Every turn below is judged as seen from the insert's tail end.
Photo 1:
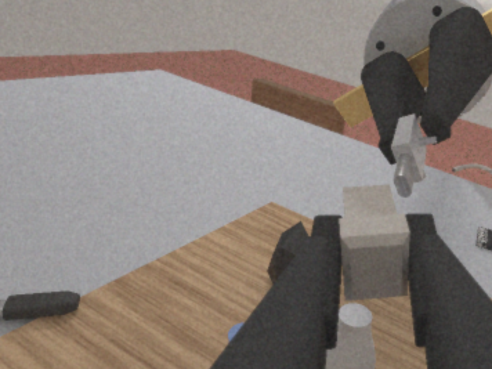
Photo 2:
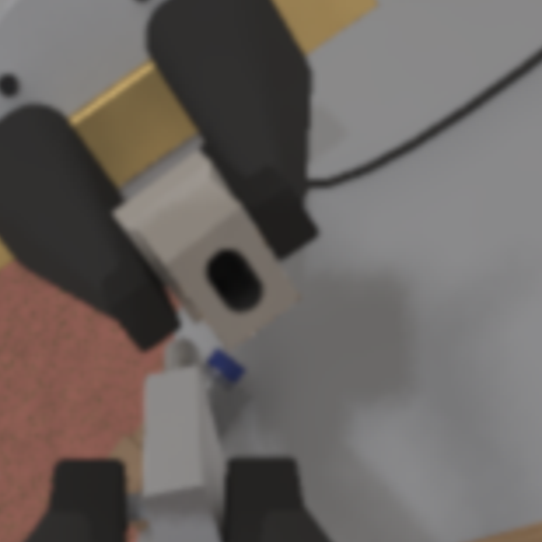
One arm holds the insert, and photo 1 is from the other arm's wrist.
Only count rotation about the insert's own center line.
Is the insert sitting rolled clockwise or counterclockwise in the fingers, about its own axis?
counterclockwise
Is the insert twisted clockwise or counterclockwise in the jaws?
counterclockwise
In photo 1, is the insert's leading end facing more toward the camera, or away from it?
toward
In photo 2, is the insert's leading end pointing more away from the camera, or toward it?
away
